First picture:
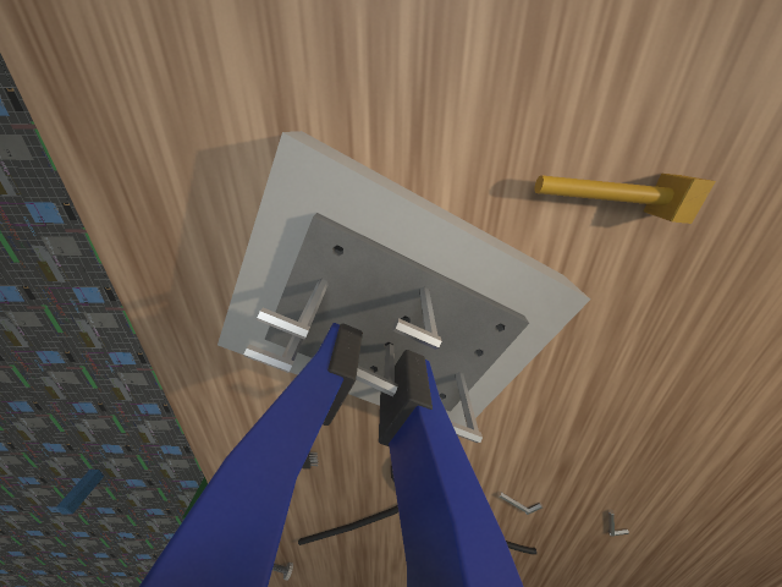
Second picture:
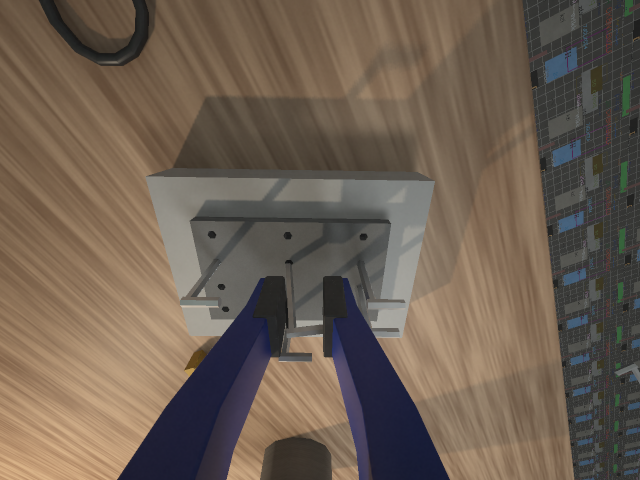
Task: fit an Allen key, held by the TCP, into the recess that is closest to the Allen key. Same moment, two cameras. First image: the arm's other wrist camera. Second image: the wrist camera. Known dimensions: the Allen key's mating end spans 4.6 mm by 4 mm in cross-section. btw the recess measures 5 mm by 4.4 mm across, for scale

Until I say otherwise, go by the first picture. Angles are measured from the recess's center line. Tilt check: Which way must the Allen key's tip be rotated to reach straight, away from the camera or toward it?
The tip must be rotated 19° toward the camera.
